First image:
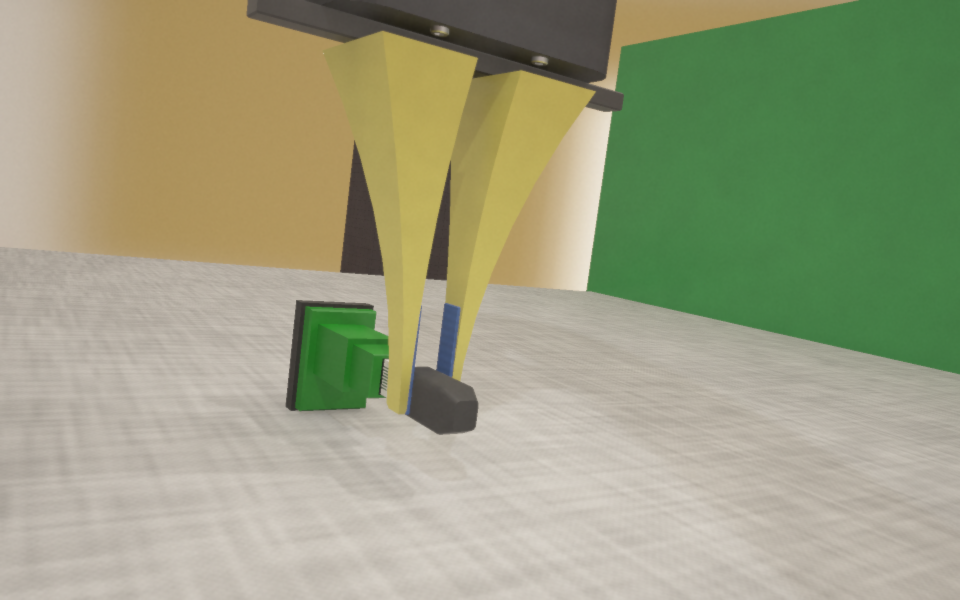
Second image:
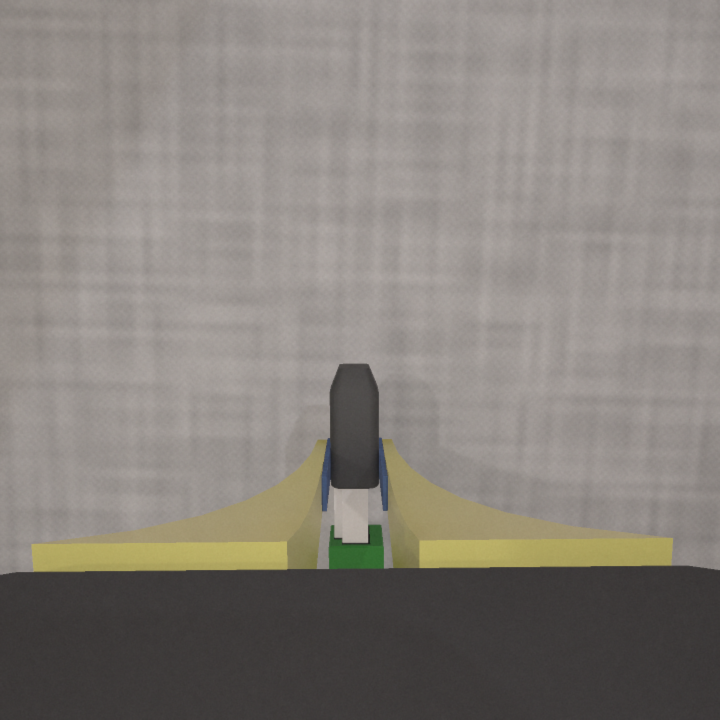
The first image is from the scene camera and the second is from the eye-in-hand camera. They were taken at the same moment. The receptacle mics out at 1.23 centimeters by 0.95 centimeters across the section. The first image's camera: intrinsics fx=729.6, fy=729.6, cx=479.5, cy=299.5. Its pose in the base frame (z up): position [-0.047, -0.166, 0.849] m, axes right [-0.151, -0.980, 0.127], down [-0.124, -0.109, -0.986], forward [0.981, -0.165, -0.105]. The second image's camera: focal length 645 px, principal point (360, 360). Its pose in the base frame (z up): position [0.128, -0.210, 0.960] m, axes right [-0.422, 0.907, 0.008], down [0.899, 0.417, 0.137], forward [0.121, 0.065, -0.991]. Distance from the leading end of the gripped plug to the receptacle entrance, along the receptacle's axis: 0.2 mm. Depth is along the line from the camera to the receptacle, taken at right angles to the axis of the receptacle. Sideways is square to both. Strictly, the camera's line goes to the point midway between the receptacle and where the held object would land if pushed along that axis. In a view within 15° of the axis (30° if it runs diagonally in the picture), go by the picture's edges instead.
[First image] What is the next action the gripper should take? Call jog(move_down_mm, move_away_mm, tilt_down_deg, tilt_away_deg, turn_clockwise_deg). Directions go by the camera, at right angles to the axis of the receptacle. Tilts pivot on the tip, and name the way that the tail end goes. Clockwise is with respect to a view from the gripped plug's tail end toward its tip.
jog(0.1, -0.2, 0, 0, 0)
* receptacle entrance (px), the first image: (390, 376)
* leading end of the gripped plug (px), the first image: (391, 376)
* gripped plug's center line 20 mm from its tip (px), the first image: (420, 392)
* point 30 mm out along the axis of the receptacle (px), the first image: (436, 401)
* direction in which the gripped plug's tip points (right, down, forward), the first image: [-0.56, -0.16, 0.82]
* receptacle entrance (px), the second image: (356, 534)
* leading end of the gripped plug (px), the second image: (355, 534)
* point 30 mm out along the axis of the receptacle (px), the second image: (355, 425)
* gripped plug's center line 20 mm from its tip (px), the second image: (354, 462)
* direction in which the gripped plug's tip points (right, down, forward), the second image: [0.01, 0.99, 0.14]
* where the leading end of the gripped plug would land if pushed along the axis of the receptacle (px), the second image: (355, 534)
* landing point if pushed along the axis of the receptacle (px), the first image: (391, 376)
